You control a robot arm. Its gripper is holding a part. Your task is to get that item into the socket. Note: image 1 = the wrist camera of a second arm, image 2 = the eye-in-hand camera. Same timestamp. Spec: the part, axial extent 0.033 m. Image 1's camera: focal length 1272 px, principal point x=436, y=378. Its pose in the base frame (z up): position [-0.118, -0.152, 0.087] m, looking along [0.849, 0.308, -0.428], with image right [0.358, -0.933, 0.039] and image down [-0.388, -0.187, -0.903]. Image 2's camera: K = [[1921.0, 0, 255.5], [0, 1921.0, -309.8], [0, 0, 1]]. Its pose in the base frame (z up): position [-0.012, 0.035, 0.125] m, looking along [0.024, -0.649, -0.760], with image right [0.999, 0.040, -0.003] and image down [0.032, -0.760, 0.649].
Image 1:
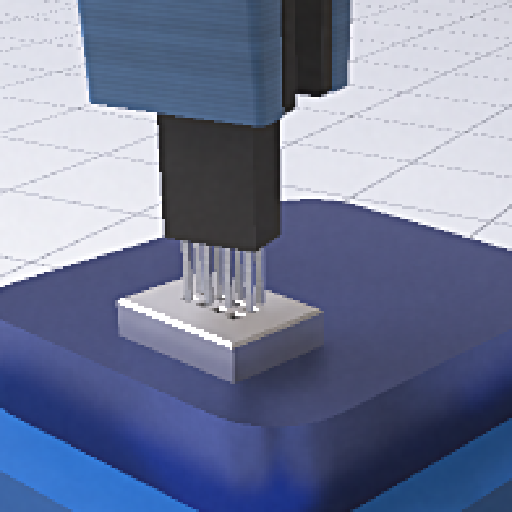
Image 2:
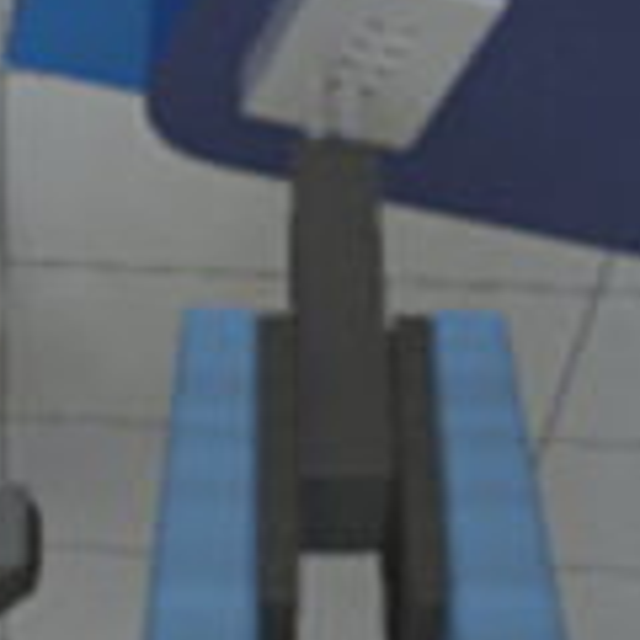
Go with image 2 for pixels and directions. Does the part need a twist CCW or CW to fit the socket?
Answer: It needs a 19° twist CW.
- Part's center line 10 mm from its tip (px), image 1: x=222, y=215
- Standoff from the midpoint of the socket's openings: 1.9 mm
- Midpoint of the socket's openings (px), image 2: x=371, y=62

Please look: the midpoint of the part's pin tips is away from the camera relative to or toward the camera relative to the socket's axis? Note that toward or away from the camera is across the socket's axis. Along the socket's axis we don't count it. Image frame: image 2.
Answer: Away

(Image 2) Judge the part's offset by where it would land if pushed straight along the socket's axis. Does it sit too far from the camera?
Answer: Yes.
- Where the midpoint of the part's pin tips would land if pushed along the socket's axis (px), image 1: x=225, y=316
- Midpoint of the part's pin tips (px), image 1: x=225, y=301
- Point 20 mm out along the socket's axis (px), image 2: x=383, y=293
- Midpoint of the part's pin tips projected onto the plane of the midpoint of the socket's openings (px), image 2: x=328, y=81
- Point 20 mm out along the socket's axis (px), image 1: x=213, y=132
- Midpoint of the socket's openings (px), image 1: x=219, y=303
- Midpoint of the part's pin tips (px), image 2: x=329, y=101

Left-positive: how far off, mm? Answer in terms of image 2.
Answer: 3.3 mm
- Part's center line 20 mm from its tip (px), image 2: x=336, y=337
